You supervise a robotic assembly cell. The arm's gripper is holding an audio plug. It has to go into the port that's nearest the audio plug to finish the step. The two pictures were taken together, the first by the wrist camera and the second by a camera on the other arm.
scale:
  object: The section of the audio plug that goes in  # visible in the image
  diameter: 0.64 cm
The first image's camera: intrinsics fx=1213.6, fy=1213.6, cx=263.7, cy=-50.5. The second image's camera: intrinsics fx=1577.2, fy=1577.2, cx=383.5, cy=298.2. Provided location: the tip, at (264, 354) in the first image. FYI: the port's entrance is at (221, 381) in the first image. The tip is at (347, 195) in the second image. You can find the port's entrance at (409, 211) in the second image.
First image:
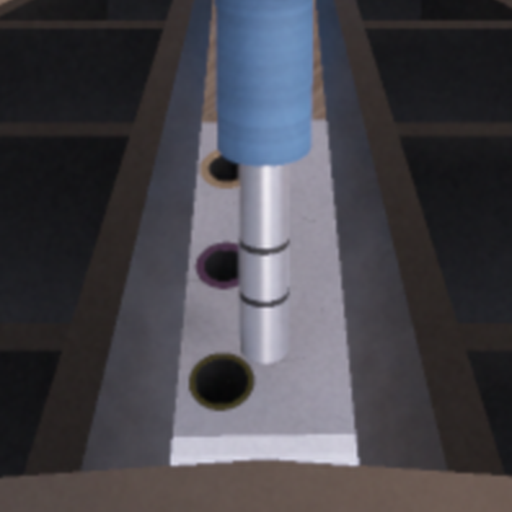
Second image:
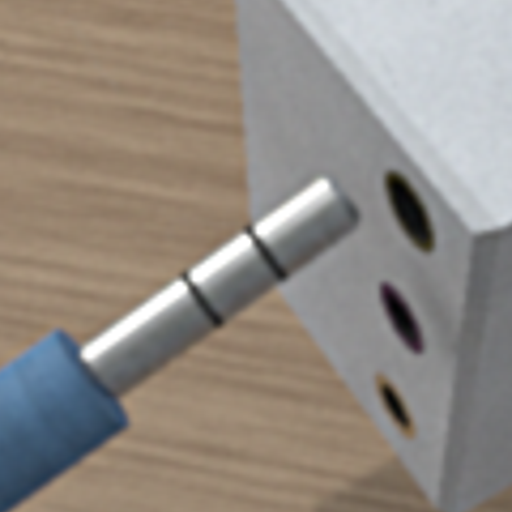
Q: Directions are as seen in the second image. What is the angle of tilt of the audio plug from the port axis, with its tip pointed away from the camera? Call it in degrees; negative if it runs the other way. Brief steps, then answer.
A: If it were straight, the audio plug would be seen about 71° from end-on
It's seen about 88° from end-on
Its tail end leans 88 - 71 = 17° farther from the camera, so its tip points closer to the camera
So: -17

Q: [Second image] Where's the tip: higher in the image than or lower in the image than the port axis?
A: higher

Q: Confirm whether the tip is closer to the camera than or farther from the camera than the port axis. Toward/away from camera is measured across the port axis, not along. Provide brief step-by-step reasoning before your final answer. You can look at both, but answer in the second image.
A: The second image: tip at (347, 195), port at (409, 211)
The first image: tip at (264, 354), port at (221, 381)
Let g be the gap along the axis, d the offset away from the second image's camera, and s the offset downward in the second image
s ≈ -4.0 mm
In the second image it looks 4.6 mm out along the axis: 0.94 g + 0.35 d + 0.01 s = 4.6
In the first image it looks 5.8 mm across the axis (right is positive): 0.59 d - 0.81 s = 5.8
Solving: g = 3.3 mm, d = 4.3 mm
So: farther

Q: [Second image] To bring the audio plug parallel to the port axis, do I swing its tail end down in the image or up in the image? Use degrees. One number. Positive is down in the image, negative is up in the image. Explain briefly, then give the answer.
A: Tip at (347, 195)
30 mm back along its center line: (93, 377)
If it were straight, that would be at (65, 336)
The difference has a component of 49.3 px down in the image
At about 10.76 px/mm, that's 49.3 / 10.76 = 4.6 mm
Its tail end leans asin(4.6 / 30) = 9° that way, so its tip points up in the image
So: -9
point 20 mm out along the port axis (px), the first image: (214, 282)
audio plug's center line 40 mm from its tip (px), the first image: (264, 69)
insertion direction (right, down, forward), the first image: [0.02, 0.81, 0.59]
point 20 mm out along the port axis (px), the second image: (225, 306)
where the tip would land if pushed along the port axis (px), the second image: (376, 180)
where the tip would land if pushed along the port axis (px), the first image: (264, 369)
